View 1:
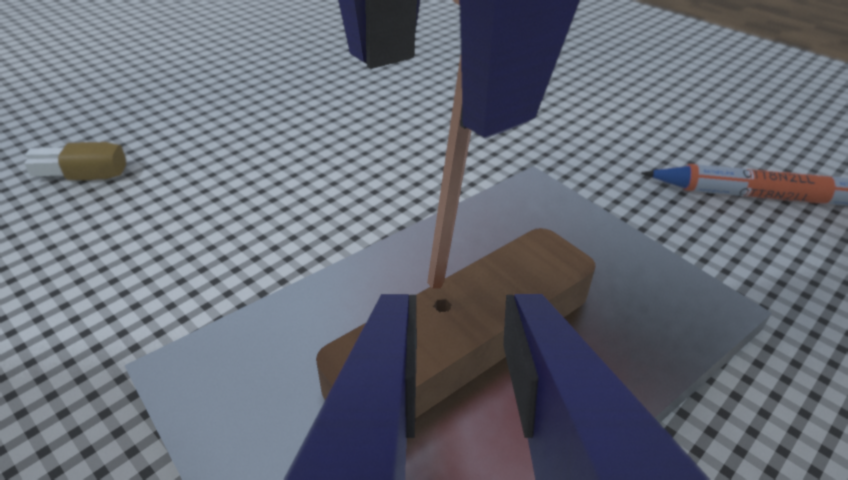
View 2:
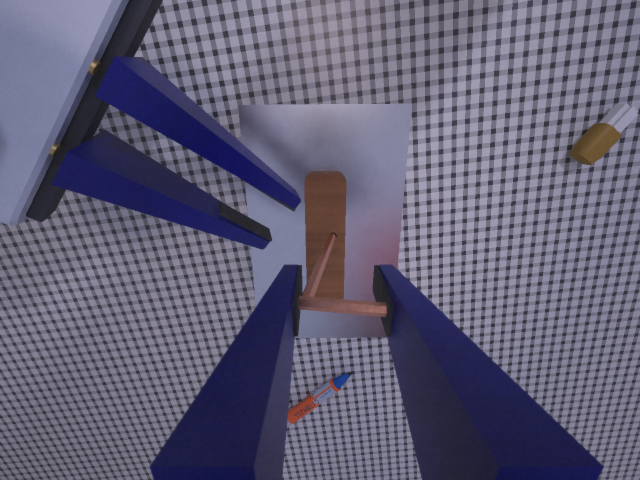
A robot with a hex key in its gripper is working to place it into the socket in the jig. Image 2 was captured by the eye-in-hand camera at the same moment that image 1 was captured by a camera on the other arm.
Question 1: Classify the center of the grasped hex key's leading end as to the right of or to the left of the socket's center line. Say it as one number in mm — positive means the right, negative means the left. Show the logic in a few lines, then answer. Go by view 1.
Tip at (435, 283), socket at (442, 305)
Gap along the axis ≈ 12.6 mm
Pushed straight in, it lands at (434, 313)
Its miss has a component of 7.8 px to the left
Scale that way ≈ 3.37 px/mm
Offset = 7.8 / 3.37 = 2.3 mm
Answer: -2.3

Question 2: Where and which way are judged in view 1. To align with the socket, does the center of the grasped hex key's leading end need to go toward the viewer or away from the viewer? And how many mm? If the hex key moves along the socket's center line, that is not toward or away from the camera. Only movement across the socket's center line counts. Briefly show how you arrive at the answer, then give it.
View 1: tip at (435, 283), socket at (442, 305)
View 2: tip at (331, 236), socket at (332, 236)
Let g be the gap along the axis, d the offset away from view 1's camera, and s the offset to the right in view 1
s ≈ -2.3 mm
In view 1 it looks 6.1 mm out along the axis: 0.68 g + 0.73 d + 0.01 s = 6.1
In view 2 it looks -0.5 mm across the axis (right is positive): 0.66 d - 0.75 s = -0.5
Solving: g = 12.6 mm, d = -3.4 mm
Answer: away, 3.4 mm

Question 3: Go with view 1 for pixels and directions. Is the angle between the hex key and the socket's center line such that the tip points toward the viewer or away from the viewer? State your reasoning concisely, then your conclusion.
If it were straight, the hex key would be seen about 45° from end-on
It's seen about 37° from end-on
Its tail end leans 45 - 37 = 8° toward the viewer, so its tip points away from the viewer
Answer: away
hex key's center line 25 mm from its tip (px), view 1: (445, 223)
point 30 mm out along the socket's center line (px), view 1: (446, 228)
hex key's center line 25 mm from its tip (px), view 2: (326, 250)
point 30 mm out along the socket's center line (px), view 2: (334, 253)
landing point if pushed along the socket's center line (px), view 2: (331, 230)

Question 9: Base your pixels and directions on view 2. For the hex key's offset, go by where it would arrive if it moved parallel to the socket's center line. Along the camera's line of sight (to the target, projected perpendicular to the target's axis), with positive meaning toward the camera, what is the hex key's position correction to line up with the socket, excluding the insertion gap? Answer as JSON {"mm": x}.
{"mm": -4.1}

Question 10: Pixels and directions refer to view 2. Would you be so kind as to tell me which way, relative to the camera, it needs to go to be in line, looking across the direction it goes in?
Away from the camera
